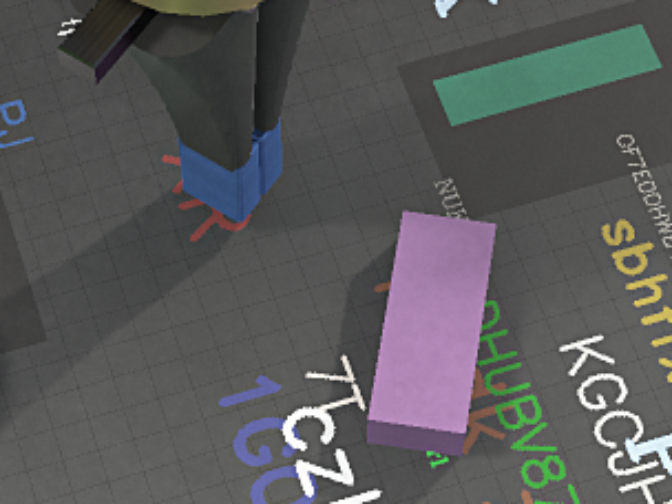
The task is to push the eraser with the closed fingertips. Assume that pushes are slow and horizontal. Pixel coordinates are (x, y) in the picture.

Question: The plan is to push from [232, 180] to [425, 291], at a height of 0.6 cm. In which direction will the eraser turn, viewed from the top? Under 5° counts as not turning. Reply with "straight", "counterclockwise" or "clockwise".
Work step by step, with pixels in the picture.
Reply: In the picture, it goes mostly right.
The center of mass is at [432, 332].
The push's line passes above the center of mass.
Pushing right, above the center of mass, turns it clockwise.
Answer: clockwise
